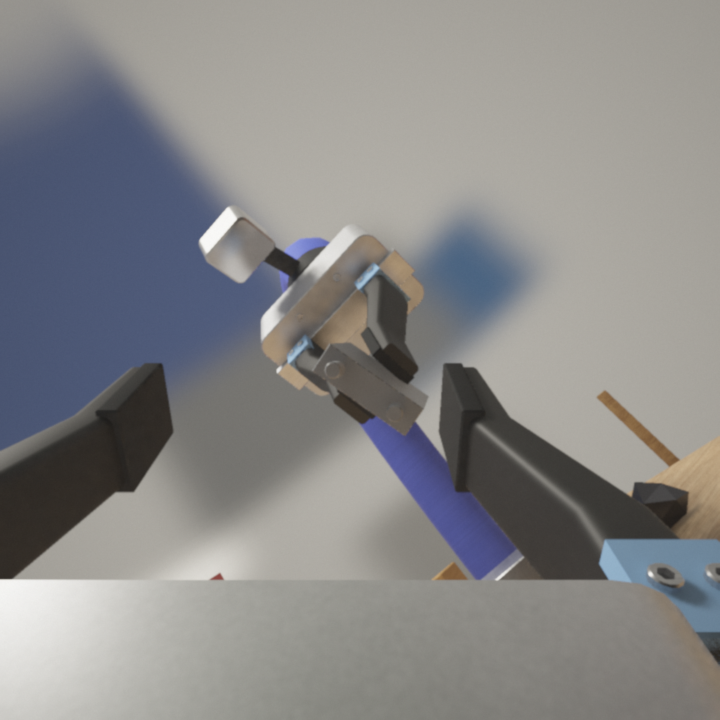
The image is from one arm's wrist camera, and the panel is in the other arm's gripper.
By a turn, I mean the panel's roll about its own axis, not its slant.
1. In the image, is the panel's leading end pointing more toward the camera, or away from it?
toward

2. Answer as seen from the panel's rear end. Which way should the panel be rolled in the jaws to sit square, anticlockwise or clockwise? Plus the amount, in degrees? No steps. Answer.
11 deg anticlockwise
